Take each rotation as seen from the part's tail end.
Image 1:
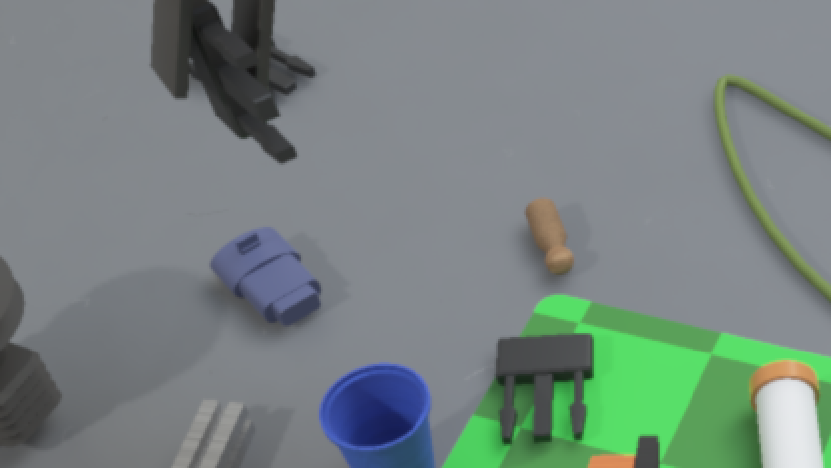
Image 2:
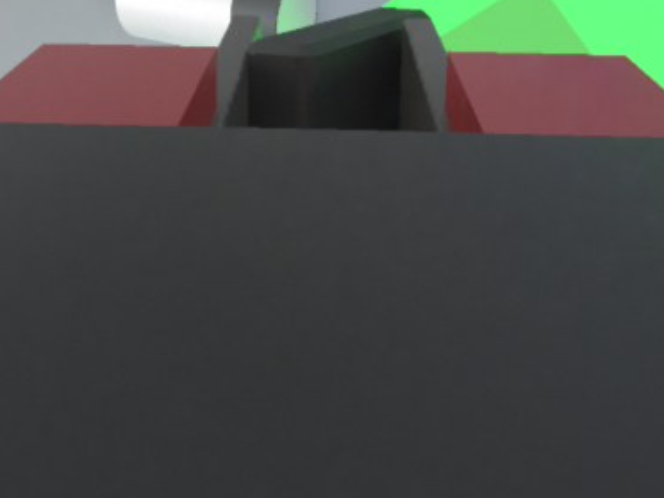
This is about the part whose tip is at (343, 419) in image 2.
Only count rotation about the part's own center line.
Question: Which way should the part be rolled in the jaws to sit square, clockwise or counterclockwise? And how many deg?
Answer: Counterclockwise, 24.6°
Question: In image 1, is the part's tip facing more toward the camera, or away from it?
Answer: Toward
